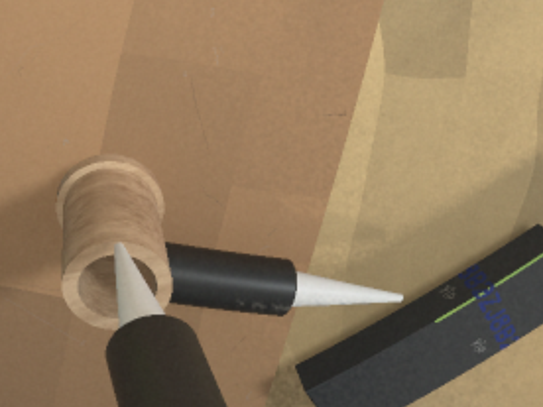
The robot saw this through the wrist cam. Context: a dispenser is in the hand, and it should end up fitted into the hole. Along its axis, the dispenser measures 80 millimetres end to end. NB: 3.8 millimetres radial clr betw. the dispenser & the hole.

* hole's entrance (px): (117, 287)
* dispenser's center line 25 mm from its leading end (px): (138, 308)
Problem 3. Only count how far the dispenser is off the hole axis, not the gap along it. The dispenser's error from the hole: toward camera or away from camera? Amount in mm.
Toward camera, 13.7 mm.
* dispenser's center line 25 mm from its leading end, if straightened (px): (125, 309)
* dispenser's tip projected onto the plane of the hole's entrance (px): (118, 240)
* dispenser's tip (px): (118, 246)
